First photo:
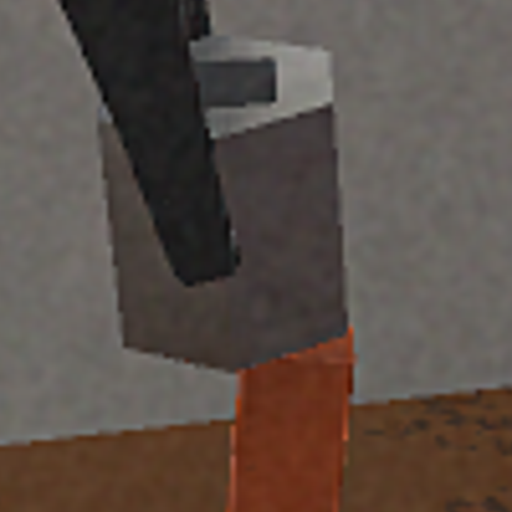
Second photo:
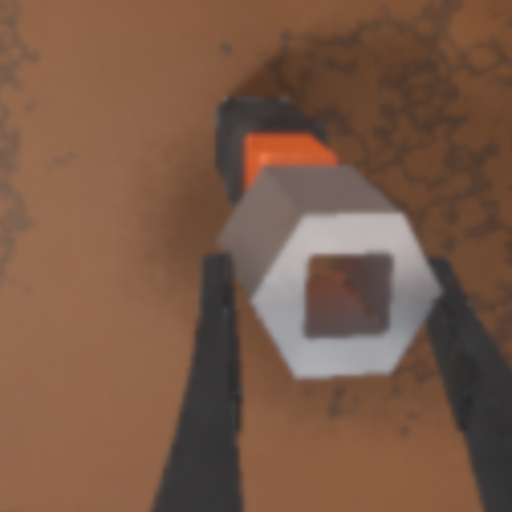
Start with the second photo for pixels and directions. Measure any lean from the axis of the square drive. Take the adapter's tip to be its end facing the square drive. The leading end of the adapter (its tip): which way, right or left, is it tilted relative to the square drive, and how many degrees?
Left, 8°

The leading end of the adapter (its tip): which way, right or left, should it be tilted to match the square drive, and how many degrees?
Right, 8°

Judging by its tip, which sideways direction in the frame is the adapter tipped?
Left

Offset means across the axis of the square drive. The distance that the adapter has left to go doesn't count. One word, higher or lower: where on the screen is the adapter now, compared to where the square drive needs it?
lower

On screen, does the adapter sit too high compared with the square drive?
No

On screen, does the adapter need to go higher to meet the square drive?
Yes

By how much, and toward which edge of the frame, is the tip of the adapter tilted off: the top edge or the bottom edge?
9° toward the top edge

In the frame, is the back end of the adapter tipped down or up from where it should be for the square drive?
down

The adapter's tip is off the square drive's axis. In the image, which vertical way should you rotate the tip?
Down
